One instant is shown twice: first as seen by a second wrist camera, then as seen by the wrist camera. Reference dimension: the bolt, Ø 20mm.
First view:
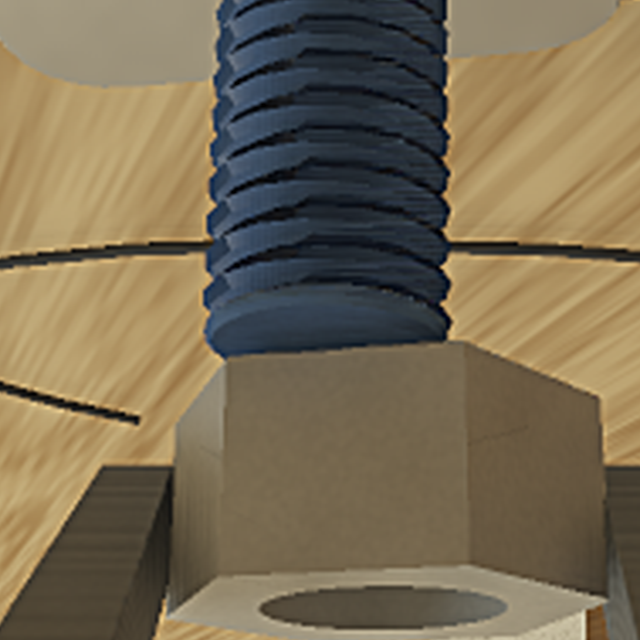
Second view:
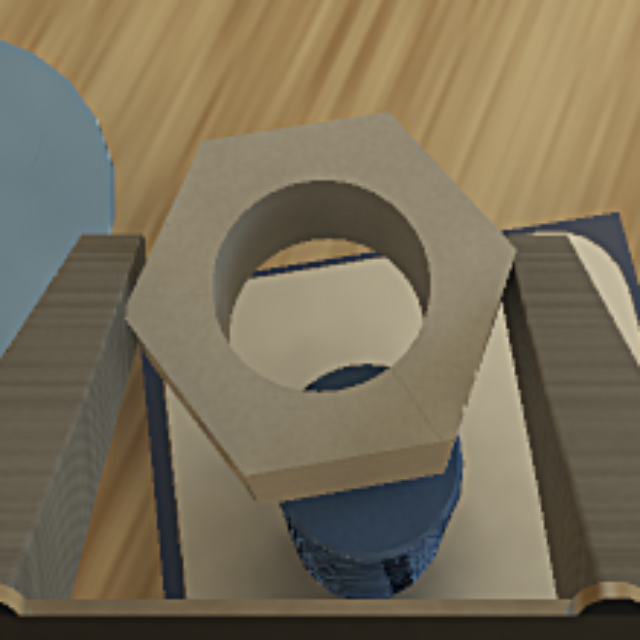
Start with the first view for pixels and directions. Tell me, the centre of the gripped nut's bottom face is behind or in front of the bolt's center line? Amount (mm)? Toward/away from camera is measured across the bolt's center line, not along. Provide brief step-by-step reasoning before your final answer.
Leading end at [383, 408], bolt at [326, 345]
Gap along the axis ≈ 1.2 mm
Pushed straight on, it lands at [383, 394]
Its miss has a component of 48.0 px away from the viewer
Scale that way ≈ 3.9 px/mm
Offset = 48.0 / 3.9 = 12.3 mm
Final answer: Behind, 12.3 mm

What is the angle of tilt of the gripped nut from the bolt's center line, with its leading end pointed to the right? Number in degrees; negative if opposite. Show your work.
Leading end at [383, 408]
10 mm back along its center line: [383, 524]
If it were straight, that would be at [382, 524]
The difference has a component of 0.7 px to the right
At about 12.03 px/mm, that's 0.7 / 12.03 = 0.1 mm
Its tail end leans asin(0.1 / 10) = 1° that way, so its leading end points to the left
Final answer: -1

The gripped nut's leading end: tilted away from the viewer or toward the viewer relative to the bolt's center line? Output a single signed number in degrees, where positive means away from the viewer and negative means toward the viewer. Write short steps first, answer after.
If it were straight, the gripped nut would be seen about 73° from end-on
It's seen about 73° from end-on
Its tail end leans 73 - 73 = 0°
Final answer: 0

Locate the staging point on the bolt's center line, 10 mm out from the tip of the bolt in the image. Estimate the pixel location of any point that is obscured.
[324, 470]

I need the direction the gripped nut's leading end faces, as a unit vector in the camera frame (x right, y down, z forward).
[-0.01, -0.92, 0.39]

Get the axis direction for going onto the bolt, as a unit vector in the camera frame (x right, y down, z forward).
[-0.01, -0.92, 0.39]

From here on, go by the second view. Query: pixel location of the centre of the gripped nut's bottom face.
[326, 331]

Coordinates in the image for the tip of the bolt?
[367, 457]

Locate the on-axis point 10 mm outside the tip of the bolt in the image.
[367, 437]

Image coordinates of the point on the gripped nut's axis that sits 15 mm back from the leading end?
[322, 288]

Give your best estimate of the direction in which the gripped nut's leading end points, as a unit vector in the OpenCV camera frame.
[0.01, 0.46, 0.89]

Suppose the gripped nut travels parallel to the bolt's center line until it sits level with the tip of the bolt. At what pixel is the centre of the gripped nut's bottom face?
[327, 335]
